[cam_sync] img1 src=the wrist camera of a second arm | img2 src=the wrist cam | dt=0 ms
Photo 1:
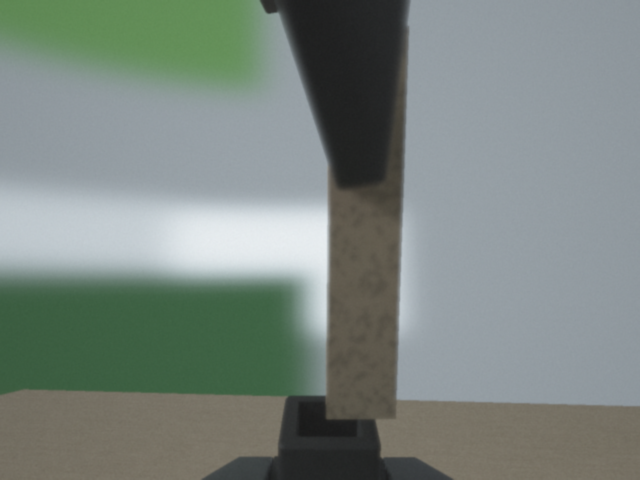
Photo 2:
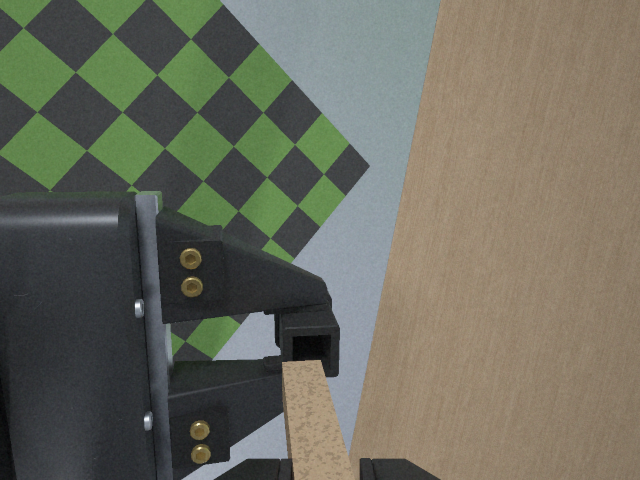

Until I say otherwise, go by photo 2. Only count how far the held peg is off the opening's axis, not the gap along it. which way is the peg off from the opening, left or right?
left

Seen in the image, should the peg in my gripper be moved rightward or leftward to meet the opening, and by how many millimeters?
Rightward, 4 mm

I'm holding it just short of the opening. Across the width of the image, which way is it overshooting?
To the left.

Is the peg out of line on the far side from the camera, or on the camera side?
On the far side from the camera, 4 mm.

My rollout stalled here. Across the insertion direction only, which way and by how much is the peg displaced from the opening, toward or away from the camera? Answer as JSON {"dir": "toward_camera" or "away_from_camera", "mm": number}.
{"dir": "away_from_camera", "mm": 4}

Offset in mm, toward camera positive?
-4 mm
